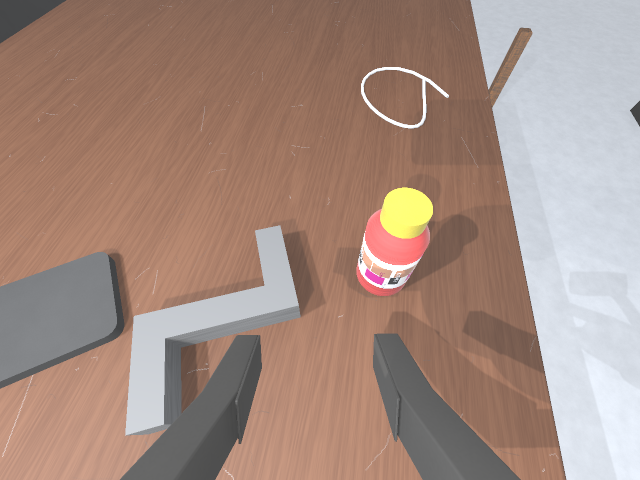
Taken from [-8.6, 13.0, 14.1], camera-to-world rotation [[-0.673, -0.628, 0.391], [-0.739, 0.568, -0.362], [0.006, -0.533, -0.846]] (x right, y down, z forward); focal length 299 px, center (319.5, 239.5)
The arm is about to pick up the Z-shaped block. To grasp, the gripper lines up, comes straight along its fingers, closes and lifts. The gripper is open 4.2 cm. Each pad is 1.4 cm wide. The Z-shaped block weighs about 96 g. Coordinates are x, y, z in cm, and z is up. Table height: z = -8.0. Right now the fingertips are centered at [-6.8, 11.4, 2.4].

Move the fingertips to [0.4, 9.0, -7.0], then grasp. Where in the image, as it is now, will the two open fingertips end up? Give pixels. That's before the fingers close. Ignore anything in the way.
[251, 283] and [306, 282]

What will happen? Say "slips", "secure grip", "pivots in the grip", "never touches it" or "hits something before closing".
hits something before closing

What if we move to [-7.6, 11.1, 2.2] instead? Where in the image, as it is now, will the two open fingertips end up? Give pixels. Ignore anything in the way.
[283, 364] and [395, 363]

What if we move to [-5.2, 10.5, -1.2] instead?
[269, 329] and [351, 328]
